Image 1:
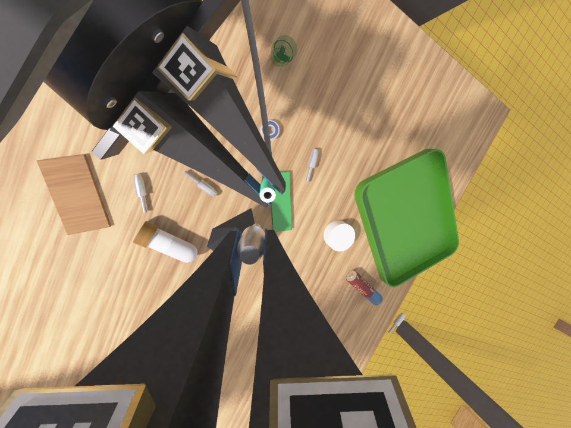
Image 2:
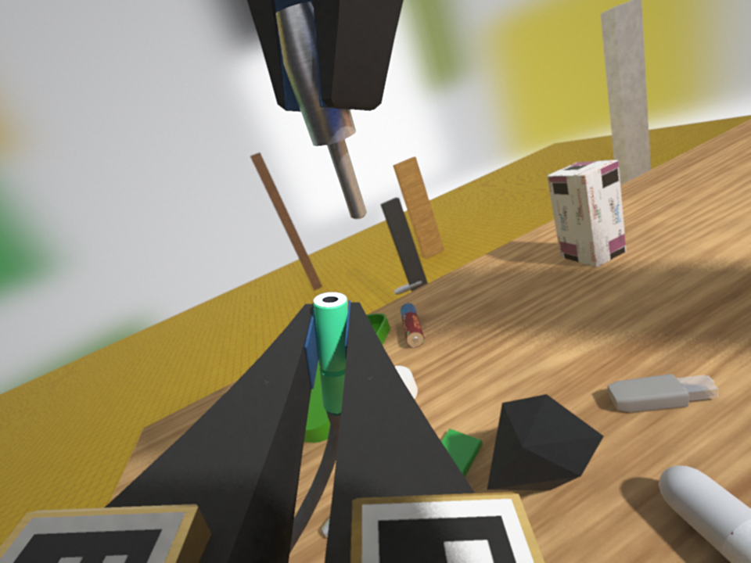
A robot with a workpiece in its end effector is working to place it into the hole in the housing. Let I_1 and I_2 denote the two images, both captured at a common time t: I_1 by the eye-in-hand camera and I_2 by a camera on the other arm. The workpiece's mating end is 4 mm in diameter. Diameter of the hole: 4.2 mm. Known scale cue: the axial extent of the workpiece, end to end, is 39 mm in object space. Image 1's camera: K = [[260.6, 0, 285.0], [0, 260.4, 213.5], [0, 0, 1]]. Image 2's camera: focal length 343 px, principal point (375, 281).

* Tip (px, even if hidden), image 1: (256, 227)
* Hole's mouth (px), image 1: (267, 195)
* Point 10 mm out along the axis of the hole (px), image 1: (267, 204)
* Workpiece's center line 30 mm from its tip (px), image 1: (251, 246)
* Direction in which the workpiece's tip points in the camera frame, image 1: [-0.06, -0.16, 0.98]
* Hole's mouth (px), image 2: (330, 299)
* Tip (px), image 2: (359, 216)
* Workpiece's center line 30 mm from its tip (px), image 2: (313, 70)
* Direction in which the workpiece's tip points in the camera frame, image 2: [0.25, 0.78, 0.58]
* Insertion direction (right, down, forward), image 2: [0.01, 0.92, 0.39]
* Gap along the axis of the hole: 21 mm
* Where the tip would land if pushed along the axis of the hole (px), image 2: (361, 296)
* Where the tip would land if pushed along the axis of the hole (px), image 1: (259, 206)
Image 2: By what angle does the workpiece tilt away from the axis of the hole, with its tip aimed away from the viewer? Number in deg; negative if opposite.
+12
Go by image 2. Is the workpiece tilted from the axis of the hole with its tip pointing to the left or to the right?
Right
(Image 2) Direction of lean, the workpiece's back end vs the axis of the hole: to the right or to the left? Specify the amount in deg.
Left, 15°
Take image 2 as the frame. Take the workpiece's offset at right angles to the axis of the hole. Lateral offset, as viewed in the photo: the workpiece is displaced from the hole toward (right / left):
Right
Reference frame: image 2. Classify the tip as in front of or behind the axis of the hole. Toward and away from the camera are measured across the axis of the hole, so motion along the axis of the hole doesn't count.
Behind
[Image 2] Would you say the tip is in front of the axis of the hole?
No
